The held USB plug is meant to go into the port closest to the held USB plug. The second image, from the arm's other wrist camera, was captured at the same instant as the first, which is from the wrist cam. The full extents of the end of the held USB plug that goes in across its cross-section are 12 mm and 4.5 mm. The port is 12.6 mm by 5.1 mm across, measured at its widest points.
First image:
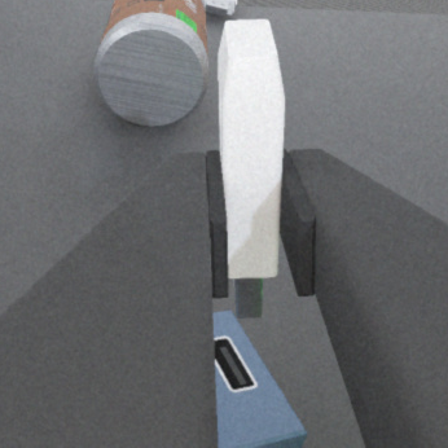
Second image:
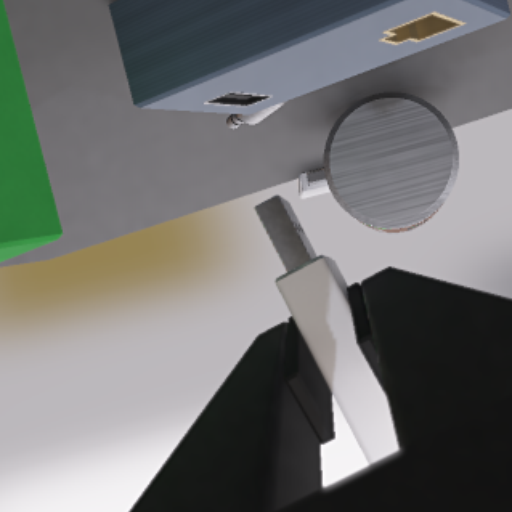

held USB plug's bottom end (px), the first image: (246, 295)
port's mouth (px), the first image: (229, 363)
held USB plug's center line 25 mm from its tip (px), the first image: (248, 183)
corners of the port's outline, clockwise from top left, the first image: (205, 341), (227, 337), (255, 385), (232, 390)
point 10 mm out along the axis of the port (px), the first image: (241, 326)
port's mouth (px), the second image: (239, 99)
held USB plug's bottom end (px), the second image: (271, 203)
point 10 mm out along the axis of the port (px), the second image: (253, 158)
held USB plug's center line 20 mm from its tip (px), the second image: (326, 310)
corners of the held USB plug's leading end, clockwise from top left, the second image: (253, 207), (277, 193), (288, 200), (265, 213)
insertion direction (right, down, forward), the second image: [-0.24, -0.97, -0.02]
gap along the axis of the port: 18.2 mm
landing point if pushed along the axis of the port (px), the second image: (244, 97)
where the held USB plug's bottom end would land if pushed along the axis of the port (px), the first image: (224, 364)

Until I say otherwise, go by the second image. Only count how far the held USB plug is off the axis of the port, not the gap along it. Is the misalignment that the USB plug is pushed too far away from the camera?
No

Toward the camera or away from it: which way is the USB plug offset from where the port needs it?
Toward

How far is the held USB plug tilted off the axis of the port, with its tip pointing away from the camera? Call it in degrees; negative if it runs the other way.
4

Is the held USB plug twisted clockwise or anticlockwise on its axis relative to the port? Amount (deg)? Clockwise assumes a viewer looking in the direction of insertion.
23° clockwise

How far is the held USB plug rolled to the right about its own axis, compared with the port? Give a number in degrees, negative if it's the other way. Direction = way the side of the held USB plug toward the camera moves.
23

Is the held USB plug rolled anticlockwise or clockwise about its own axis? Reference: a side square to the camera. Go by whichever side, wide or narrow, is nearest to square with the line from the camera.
anticlockwise

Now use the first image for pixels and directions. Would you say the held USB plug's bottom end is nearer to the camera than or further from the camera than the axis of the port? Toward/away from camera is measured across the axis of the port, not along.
nearer

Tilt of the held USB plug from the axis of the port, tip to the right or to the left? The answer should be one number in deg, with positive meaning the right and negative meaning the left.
12
